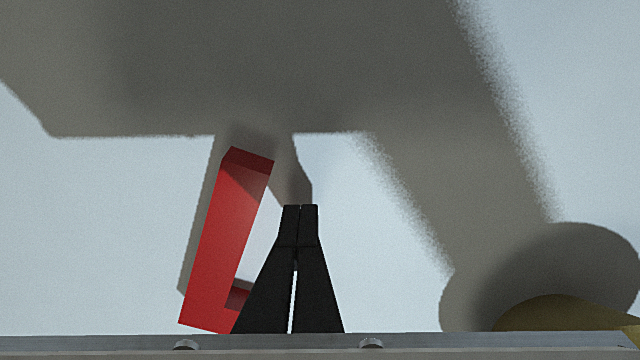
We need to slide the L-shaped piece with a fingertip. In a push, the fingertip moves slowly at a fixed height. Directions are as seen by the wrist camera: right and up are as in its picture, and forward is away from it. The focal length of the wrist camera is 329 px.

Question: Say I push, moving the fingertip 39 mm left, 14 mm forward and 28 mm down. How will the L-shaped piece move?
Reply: It slides, and turns counterclockwise by about 20° (seen from above).
